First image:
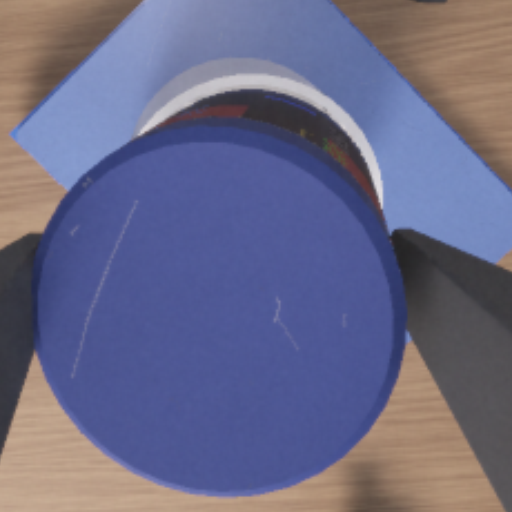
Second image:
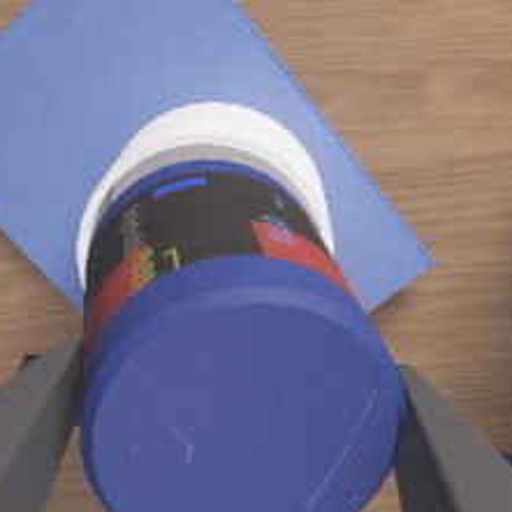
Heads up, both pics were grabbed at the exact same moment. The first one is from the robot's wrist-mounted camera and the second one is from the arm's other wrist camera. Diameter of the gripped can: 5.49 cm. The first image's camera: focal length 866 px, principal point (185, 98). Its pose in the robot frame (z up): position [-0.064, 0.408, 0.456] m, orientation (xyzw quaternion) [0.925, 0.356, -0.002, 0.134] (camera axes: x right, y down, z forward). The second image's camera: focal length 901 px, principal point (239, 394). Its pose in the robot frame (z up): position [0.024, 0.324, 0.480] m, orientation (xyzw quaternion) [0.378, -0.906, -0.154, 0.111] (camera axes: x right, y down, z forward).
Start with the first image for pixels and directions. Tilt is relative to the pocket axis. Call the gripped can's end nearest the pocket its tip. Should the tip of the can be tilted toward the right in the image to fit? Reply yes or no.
no

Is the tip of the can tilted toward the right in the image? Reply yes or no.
yes

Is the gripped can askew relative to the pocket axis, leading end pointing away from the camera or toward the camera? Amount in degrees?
away, 6°

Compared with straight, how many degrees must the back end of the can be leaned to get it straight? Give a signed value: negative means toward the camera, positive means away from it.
+6°
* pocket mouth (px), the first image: (250, 206)
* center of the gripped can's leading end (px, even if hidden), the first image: (252, 210)
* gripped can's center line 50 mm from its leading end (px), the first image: (226, 275)
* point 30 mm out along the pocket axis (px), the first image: (263, 247)
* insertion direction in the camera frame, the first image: [-0.01, -0.14, 0.99]
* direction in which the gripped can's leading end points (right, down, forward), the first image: [0.16, -0.09, 0.98]
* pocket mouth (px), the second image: (205, 264)
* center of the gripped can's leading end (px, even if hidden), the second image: (204, 273)
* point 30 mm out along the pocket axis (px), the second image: (196, 310)
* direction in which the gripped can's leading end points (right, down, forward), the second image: [-0.13, -0.51, 0.85]
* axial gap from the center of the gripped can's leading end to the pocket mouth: 5.5 mm
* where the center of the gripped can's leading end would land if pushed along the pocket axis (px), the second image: (205, 265)
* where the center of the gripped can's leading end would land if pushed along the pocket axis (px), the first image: (250, 204)

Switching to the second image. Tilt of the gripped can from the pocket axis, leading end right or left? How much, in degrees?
left, 10°

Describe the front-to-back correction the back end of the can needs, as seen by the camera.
Leaning toward the camera

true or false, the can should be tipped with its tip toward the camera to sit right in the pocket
false
